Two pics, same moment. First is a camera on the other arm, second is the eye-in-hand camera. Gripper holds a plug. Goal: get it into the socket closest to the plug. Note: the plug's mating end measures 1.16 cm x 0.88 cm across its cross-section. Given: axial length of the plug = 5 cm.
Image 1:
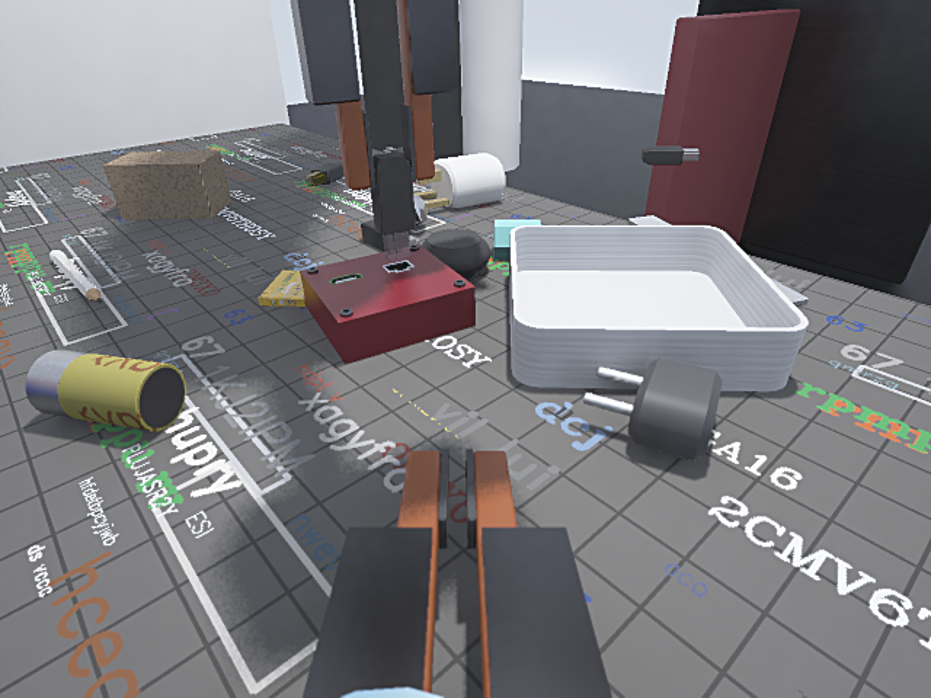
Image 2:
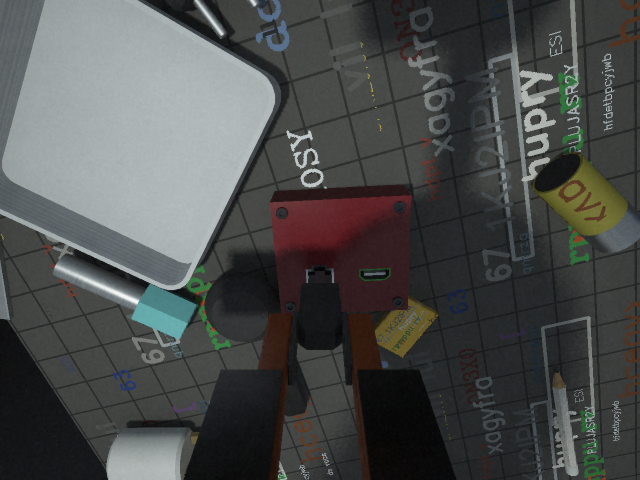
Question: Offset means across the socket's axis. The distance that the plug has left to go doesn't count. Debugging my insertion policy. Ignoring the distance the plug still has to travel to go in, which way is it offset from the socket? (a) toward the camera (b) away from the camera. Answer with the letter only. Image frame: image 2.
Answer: a
